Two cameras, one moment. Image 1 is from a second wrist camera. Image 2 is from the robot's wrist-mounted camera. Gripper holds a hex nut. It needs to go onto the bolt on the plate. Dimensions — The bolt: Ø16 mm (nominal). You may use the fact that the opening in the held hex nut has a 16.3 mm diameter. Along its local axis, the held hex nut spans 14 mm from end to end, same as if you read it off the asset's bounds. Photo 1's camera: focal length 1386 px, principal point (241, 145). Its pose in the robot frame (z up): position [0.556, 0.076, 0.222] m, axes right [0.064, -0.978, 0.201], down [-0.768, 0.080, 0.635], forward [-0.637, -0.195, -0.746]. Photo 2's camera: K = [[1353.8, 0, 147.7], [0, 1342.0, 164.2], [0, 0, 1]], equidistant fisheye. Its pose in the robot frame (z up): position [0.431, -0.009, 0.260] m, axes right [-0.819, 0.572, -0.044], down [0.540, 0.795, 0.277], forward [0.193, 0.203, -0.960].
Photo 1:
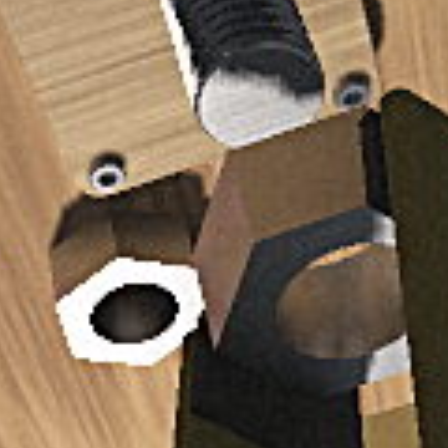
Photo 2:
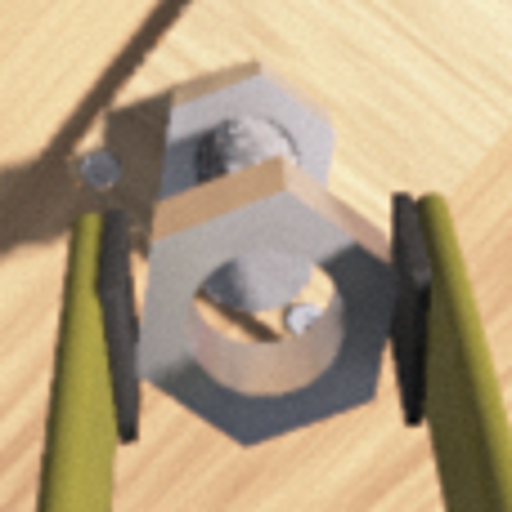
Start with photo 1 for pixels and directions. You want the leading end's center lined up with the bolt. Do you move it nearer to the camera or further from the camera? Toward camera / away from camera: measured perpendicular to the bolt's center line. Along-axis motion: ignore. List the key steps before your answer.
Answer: Photo 1: leading end at (322, 211), bolt at (261, 100)
Photo 2: leading end at (261, 277), bolt at (256, 258)
Let g be the gap along the axis, d the offset away from photo 1's camera, and s the offset to the right in photo 1
s ≈ 2.2 mm
In photo 1 it looks 13.4 mm out along the axis: 0.65 g + 0.76 d - 0.01 s = 13.4
In photo 2 it looks 2.3 mm out along the axis: 0.34 g - 0.7 d - 0.63 s = 2.3
Solving: g = 17.1 mm, d = 3.0 mm
Answer: nearer
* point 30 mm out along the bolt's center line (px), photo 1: (326, 286)
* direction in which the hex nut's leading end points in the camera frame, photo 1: [-0.20, -0.63, 0.75]
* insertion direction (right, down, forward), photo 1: [-0.20, -0.63, 0.75]
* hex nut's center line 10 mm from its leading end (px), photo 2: (264, 311)
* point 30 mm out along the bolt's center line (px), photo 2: (265, 355)
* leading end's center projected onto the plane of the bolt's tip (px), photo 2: (256, 229)
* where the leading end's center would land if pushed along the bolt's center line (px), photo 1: (286, 112)
